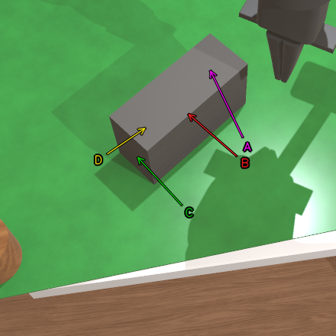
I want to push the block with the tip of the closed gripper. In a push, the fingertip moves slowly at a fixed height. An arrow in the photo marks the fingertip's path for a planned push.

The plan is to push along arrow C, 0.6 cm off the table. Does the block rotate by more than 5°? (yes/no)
yes
